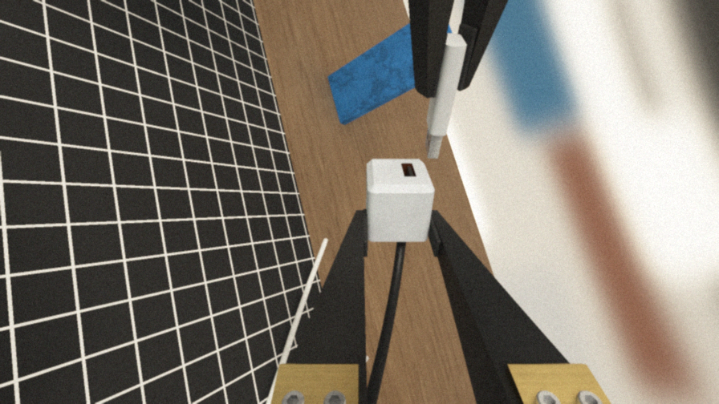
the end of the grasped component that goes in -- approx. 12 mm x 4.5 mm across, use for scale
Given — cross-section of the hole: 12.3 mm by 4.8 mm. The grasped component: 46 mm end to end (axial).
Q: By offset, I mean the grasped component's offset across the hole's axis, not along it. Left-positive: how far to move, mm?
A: 8.6 mm

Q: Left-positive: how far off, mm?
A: -8.6 mm

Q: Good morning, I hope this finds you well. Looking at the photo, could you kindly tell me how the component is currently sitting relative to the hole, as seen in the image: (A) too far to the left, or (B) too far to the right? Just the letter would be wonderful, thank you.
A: B

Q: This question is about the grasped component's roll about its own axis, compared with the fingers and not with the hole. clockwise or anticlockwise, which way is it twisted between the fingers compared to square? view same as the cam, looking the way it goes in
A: clockwise

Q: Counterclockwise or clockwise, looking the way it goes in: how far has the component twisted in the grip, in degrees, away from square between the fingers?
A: clockwise, 31.0 degrees

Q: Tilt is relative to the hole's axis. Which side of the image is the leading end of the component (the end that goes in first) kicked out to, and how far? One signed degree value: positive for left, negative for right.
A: 3.0°

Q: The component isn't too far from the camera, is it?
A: Yes, it is.

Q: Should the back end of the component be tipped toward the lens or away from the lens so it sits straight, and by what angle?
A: Away from the lens, 10.4°

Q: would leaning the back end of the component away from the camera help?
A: yes
